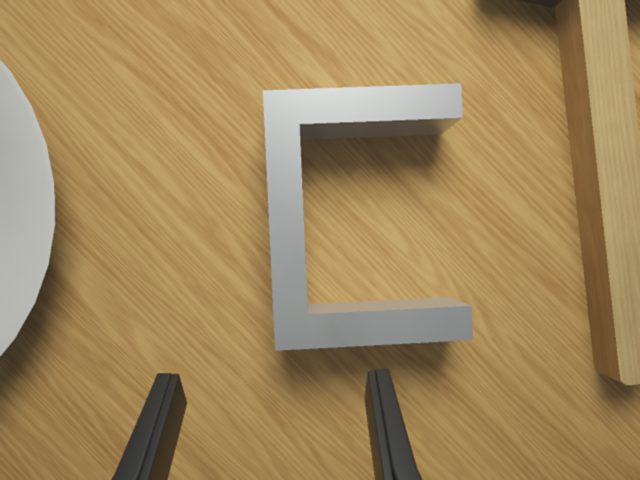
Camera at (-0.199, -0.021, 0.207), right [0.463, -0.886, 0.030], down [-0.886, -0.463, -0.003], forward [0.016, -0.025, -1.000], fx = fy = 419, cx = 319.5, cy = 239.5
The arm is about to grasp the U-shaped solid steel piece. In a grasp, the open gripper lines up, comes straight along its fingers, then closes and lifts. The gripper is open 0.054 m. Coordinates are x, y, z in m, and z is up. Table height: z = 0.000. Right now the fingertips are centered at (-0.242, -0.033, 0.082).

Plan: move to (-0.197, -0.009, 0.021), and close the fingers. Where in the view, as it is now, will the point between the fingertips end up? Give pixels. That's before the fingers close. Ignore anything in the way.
(285, 224)

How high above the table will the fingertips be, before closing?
0.021 m

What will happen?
It's held firmly, and lifts cleanly.
